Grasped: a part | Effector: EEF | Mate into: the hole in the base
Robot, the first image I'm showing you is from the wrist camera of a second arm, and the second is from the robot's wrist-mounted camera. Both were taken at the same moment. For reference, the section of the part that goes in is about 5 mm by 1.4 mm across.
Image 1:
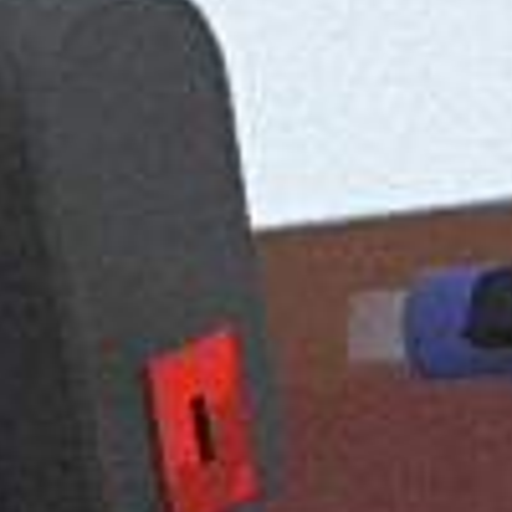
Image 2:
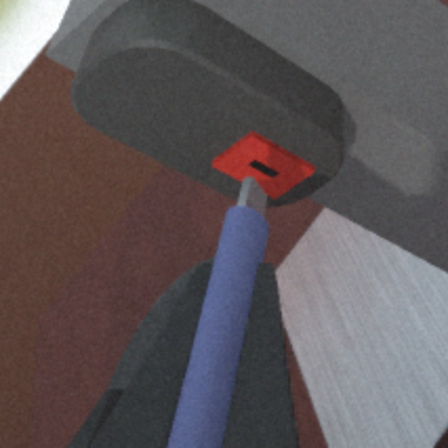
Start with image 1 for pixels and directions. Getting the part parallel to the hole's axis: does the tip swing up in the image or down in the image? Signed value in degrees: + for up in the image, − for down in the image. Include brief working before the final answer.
Tip at [354, 328]
10 mm back along its center line: [468, 322]
If it were straight, that would be at [471, 332]
The difference has a component of 10.0 px up in the image
At about 13.96 px/mm, that's 10.0 / 13.96 = 0.7 mm
Its back end leans asin(0.7 / 10) = 4° that way, so its tip points down in the image
So: 4

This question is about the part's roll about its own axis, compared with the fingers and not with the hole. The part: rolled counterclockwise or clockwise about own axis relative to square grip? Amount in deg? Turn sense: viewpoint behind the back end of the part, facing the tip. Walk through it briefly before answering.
Across its tip, its midline runs from [353, 361] to [355, 294]
Square in the fingers, that would run from [346, 358] to [361, 298]
So it's rolled about 21° counterclockwise
So: counterclockwise, 21 degrees

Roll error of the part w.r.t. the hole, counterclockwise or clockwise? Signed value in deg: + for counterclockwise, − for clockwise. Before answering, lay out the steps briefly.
Across its tip, its midline runs from [353, 361] to [355, 294]
Matched to the hole, that would run from [360, 359] to [347, 296]
So it's rolled about 22° clockwise
So: -22

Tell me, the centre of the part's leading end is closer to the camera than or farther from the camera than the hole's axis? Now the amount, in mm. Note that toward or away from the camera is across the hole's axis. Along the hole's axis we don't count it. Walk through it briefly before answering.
Image 1: tip at [354, 328], hole at [202, 430]
Image 2: tip at [255, 186], hole at [263, 168]
Let g be the gap along the axis, d the offset away from image 1's camera, and s the offset downward in image 1
s ≈ -8.4 mm
In image 1 it looks 10.8 mm out along the axis: 0.8 g + 0.6 d + 0.02 s = 10.8
In image 2 it looks 2.6 mm out along the axis: 0.8 g - 0.33 d + 0.5 s = 2.6
Solving: g = 10.3 mm, d = 4.5 mm
So: farther, 4.5 mm
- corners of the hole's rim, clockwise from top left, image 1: [189, 400], [204, 392], [214, 459], [200, 467]
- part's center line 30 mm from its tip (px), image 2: [208, 399]
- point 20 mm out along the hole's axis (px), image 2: [251, 283]
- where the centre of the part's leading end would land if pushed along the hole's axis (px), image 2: [262, 131]
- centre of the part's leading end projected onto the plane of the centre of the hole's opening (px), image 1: [242, 324]
